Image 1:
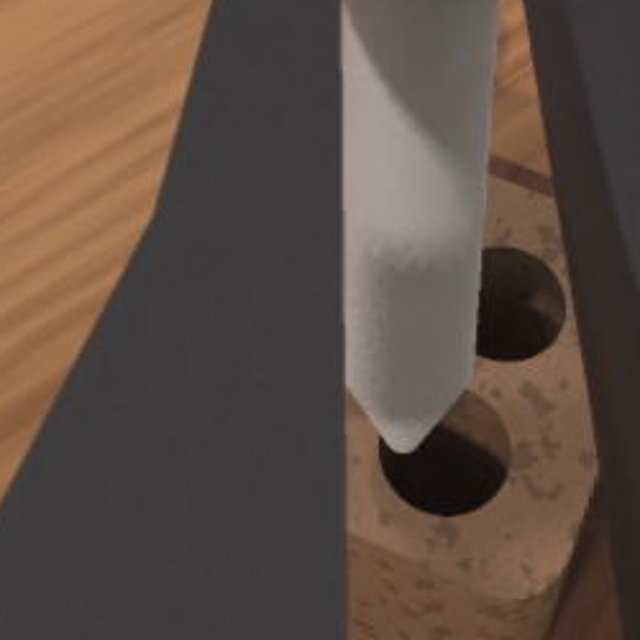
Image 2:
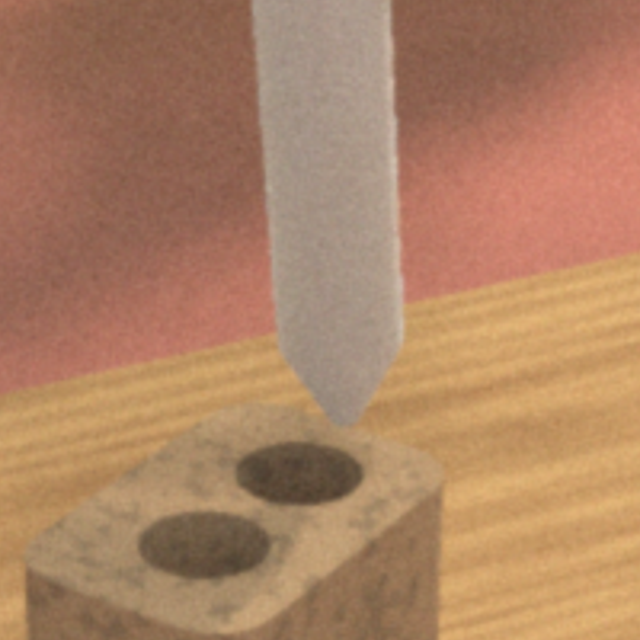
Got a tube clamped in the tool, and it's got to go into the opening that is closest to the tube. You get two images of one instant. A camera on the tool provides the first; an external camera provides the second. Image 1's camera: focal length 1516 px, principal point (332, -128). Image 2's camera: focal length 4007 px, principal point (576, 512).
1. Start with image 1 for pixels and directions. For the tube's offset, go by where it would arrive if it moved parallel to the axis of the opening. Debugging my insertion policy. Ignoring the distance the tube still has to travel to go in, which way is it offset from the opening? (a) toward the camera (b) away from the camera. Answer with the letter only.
a
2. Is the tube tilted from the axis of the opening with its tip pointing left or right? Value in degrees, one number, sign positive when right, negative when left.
1
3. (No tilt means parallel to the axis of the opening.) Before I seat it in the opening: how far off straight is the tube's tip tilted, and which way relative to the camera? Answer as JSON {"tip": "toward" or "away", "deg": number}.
{"tip": "toward", "deg": 17}
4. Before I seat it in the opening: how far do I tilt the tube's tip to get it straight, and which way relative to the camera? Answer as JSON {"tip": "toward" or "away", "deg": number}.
{"tip": "away", "deg": 17}
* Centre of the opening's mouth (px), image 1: (444, 448)
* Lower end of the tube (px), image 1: (402, 439)
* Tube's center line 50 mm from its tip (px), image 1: (415, 89)
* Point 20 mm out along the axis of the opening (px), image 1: (452, 375)
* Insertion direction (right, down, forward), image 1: [0.01, 0.67, 0.74]
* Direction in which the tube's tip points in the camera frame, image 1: [0.00, 0.85, 0.52]
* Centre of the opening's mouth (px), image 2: (299, 473)
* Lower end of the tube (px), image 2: (344, 416)
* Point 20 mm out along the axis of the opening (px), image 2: (301, 323)
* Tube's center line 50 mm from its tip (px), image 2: (326, 93)
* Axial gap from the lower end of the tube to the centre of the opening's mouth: 7 mm
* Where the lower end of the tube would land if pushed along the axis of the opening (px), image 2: (343, 469)
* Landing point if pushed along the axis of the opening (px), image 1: (401, 464)
